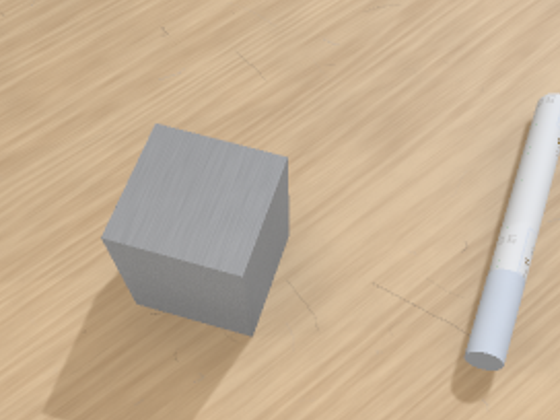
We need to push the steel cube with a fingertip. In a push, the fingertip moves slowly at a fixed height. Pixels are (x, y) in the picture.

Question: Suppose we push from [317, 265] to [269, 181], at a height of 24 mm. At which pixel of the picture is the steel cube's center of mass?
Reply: [206, 235]

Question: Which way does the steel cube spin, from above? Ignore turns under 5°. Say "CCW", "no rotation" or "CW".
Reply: CCW
